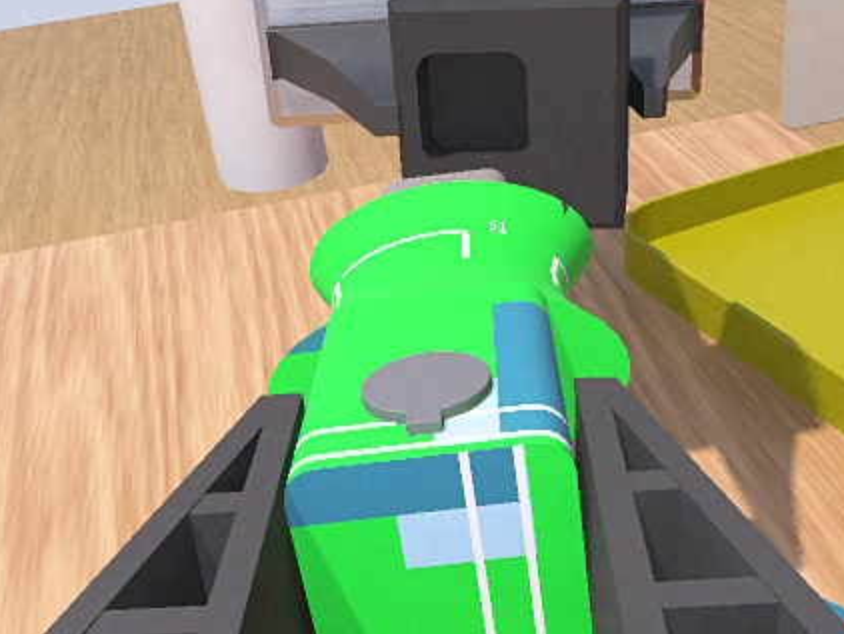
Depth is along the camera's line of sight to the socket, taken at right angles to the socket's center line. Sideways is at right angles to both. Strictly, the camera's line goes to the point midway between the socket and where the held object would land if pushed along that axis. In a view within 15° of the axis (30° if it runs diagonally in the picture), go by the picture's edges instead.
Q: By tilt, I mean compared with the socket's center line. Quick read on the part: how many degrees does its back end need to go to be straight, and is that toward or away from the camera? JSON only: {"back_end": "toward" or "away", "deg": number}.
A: {"back_end": "away", "deg": 5.1}

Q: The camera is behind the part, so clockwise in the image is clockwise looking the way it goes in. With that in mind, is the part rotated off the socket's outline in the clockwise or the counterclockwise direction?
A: It's rotated off in the counterclockwise direction.

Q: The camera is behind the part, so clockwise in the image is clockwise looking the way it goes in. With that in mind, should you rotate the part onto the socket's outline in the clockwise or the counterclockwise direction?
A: Rotate it in the clockwise direction.

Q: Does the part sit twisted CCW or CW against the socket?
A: It sits twisted 4.3° CCW.

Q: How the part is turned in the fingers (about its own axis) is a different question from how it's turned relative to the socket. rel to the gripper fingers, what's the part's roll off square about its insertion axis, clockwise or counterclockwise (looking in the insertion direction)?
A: counterclockwise

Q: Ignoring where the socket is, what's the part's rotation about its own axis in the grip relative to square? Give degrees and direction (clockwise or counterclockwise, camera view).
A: 4.1° counterclockwise

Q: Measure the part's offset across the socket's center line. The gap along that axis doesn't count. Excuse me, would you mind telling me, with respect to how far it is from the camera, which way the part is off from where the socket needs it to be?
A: Too far from the camera

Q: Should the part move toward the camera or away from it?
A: toward

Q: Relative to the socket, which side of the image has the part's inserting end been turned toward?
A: Left

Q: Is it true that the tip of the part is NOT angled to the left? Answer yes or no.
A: no

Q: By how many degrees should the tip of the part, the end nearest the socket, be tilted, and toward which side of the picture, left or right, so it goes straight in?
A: 8.0° to the right

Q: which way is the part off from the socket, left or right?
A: right

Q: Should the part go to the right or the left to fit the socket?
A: It should go to the left.

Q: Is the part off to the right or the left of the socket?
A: It's off to the right.
